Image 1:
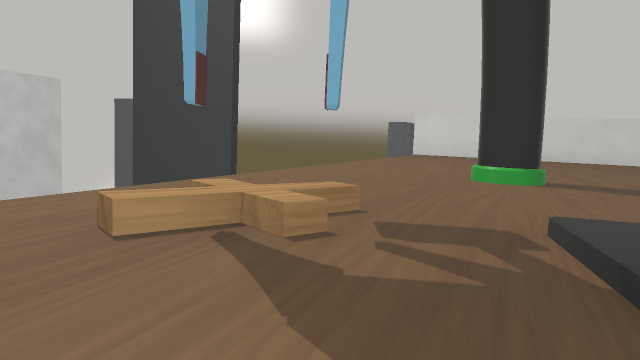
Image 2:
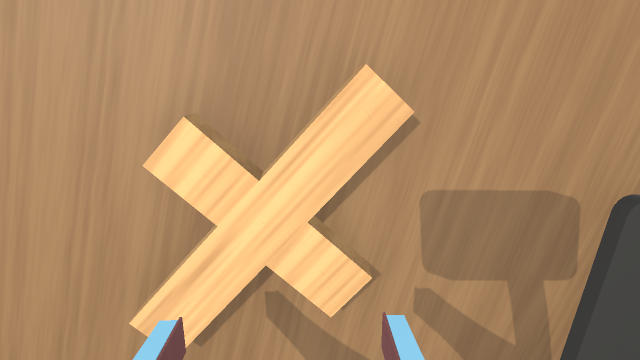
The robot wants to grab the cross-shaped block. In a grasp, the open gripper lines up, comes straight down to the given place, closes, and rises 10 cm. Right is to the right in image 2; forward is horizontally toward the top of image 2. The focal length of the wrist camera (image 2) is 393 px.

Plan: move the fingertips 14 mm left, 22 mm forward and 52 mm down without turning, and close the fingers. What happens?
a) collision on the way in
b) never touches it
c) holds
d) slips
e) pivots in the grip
c

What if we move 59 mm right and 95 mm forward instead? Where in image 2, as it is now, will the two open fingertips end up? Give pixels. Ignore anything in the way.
(377, 18) and (615, 16)

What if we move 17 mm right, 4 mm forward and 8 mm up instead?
(232, 339) and (442, 334)

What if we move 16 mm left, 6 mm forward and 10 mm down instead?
(145, 301) and (332, 297)

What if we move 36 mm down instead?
(211, 278) and (366, 275)
